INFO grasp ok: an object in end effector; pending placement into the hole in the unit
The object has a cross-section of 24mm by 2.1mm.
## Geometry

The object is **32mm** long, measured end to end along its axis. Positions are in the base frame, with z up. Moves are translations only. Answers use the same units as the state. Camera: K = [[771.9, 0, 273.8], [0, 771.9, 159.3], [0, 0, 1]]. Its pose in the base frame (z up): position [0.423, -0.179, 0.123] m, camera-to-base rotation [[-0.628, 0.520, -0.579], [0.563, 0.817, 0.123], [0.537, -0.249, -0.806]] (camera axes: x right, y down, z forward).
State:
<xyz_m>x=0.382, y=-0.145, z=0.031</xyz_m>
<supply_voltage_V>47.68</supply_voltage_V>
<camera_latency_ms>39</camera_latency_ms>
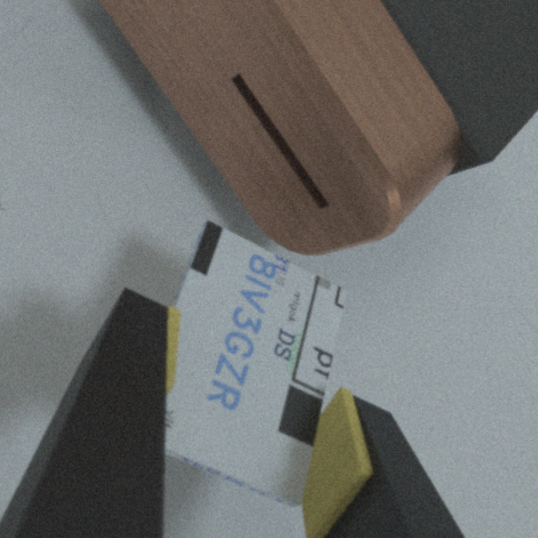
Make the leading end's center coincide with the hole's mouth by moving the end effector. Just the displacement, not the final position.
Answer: x=-0.011, y=-0.013, z=0.002
